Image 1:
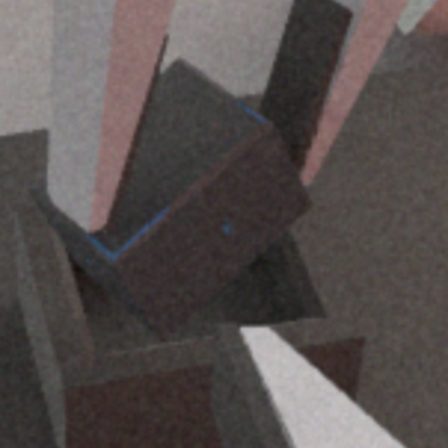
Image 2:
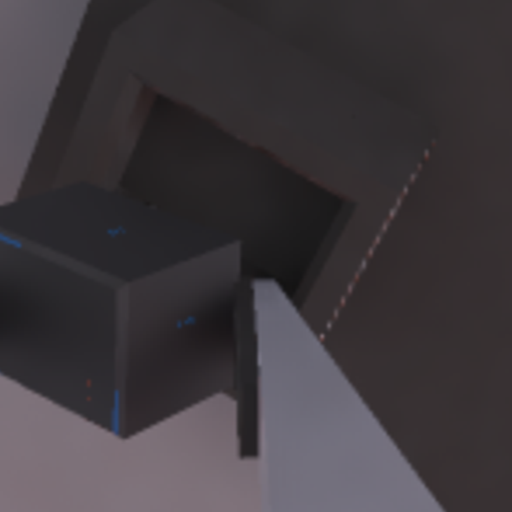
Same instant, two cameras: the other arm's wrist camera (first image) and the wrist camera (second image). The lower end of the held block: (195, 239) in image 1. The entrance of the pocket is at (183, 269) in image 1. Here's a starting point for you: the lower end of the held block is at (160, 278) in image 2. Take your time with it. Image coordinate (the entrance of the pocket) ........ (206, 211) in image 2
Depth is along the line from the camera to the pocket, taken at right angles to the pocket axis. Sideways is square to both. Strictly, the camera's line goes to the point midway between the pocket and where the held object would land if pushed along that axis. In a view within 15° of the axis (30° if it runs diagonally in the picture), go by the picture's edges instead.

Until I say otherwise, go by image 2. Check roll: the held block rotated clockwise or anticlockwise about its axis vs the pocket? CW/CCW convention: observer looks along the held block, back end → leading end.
Anticlockwise
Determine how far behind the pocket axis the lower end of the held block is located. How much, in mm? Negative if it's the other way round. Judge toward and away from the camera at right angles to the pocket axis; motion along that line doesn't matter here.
4.9
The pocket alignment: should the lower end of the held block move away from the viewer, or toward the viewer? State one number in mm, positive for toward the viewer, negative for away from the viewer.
4.9
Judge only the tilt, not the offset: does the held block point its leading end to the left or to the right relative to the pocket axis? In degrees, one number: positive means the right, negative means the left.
20
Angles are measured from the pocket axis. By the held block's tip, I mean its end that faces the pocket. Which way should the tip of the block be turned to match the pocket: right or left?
Left
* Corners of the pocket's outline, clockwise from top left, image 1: (61, 229), (263, 195), (310, 310), (96, 347)
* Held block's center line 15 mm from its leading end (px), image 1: (163, 184)
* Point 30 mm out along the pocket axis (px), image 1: (189, 138)
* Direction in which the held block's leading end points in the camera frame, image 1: [0.41, 0.58, 0.70]
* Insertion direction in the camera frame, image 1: [0.06, 0.70, 0.71]
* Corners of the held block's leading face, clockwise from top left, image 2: (92, 187), (240, 242), (232, 374), (89, 309)
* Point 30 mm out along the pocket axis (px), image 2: (118, 311)
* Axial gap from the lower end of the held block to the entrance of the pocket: 12.9 mm
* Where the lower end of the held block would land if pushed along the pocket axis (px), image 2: (195, 237)
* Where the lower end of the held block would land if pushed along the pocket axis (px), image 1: (192, 292)
